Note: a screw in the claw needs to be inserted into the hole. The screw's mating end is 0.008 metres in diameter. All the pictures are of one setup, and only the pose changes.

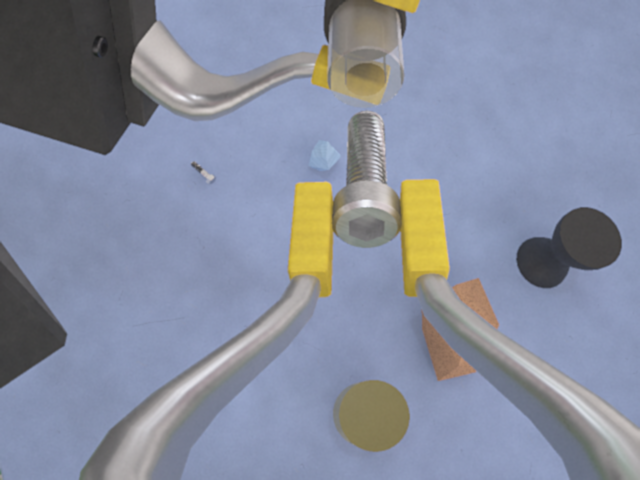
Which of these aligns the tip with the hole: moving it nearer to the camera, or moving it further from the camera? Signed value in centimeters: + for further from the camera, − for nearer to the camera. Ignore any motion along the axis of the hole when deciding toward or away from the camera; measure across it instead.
-0.38

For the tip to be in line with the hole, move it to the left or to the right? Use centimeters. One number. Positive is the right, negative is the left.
+0.01

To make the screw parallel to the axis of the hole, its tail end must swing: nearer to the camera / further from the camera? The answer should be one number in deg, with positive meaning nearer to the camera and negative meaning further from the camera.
-9
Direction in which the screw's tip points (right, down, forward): [0.06, -0.75, 0.65]

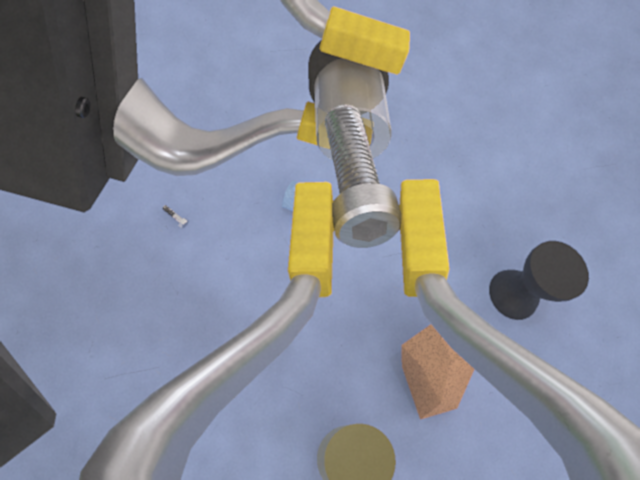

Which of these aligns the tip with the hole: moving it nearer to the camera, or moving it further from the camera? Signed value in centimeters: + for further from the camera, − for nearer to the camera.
+0.66

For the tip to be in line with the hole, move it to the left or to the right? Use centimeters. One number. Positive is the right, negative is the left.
+0.20
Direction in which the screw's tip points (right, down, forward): [-0.13, -0.80, 0.58]

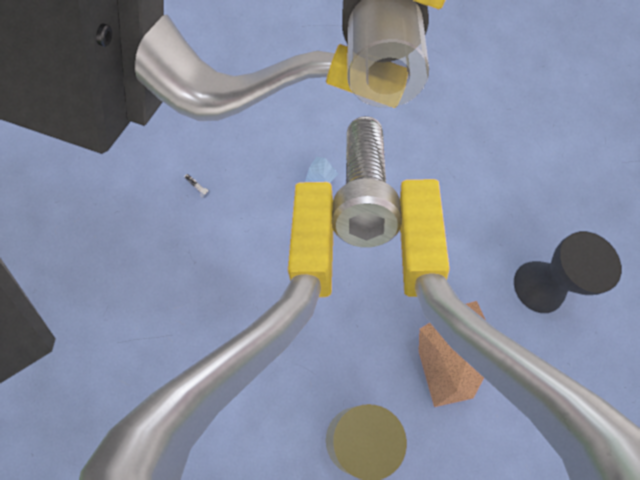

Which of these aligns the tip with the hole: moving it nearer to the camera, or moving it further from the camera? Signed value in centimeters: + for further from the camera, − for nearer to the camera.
-0.94

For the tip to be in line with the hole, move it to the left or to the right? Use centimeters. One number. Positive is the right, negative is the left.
+0.53

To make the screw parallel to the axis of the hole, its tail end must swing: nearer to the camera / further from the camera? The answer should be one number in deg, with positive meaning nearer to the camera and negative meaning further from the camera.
-10
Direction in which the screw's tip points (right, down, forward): [0.05, -0.71, 0.70]

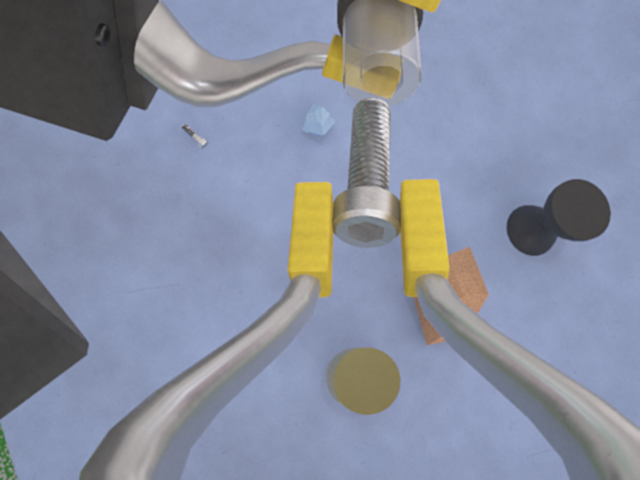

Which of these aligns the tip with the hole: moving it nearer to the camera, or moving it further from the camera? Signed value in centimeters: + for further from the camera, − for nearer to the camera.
-0.01

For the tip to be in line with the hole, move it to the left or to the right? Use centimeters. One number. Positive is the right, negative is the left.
+0.23

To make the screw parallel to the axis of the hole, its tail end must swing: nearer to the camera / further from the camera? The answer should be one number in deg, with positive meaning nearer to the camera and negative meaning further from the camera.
-5
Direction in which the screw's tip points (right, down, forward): [0.09, -0.85, 0.51]

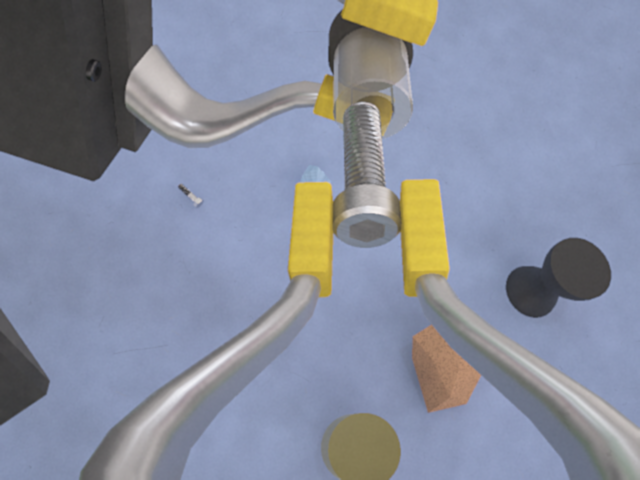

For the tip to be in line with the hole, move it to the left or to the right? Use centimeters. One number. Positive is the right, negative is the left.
+0.24

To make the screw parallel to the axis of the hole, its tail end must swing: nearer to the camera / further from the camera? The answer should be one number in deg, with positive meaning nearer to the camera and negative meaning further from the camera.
0
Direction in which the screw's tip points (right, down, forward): [0.01, -0.82, 0.57]

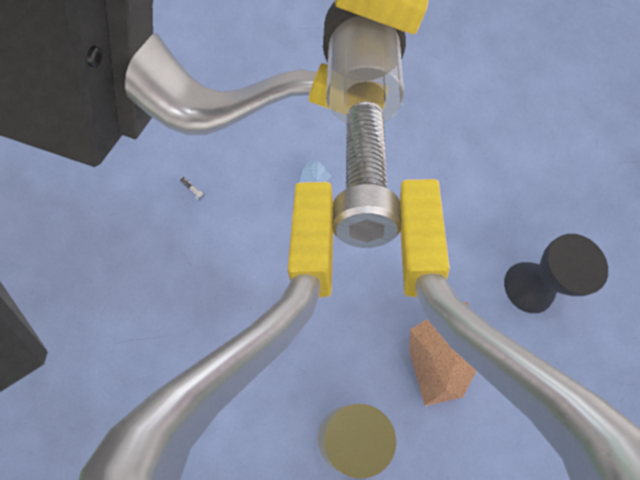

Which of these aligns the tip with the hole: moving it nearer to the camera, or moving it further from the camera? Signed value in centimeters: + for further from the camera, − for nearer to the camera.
0.00

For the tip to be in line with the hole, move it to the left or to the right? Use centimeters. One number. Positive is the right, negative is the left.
0.00

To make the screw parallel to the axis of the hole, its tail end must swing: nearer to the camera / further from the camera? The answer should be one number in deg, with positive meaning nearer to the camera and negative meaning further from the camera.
0
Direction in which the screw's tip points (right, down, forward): [0.04, -0.83, 0.56]

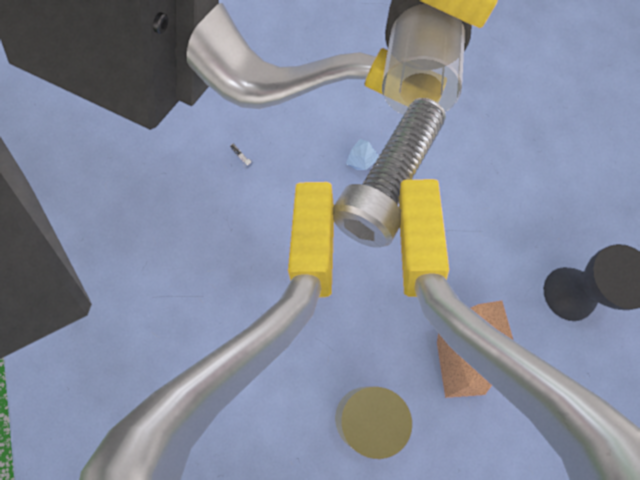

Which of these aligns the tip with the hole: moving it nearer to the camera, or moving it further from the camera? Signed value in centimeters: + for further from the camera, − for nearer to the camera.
+0.20

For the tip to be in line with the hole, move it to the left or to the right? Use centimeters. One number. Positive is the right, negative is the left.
-0.20

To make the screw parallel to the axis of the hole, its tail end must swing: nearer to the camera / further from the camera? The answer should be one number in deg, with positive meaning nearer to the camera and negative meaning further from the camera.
+5
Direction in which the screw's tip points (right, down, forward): [0.49, -0.80, 0.35]

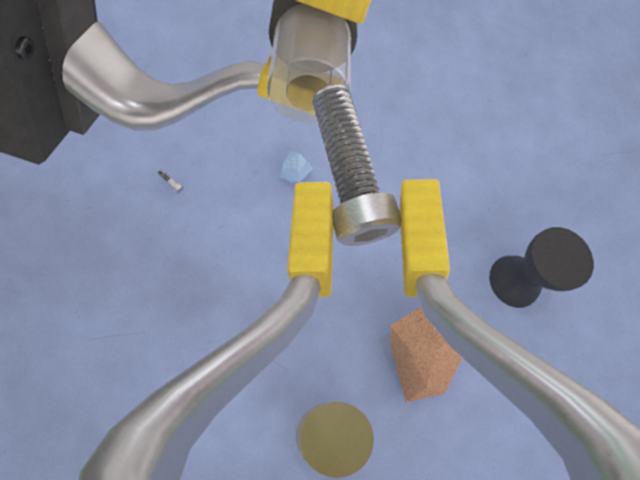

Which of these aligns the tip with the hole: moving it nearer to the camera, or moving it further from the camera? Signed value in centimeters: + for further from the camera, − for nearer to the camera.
+0.11

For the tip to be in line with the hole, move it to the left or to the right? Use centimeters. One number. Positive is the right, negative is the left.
-0.45

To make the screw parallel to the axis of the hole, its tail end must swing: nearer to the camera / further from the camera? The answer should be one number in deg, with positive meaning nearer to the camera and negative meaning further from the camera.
+15
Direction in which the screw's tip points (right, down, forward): [-0.24, -0.93, 0.29]
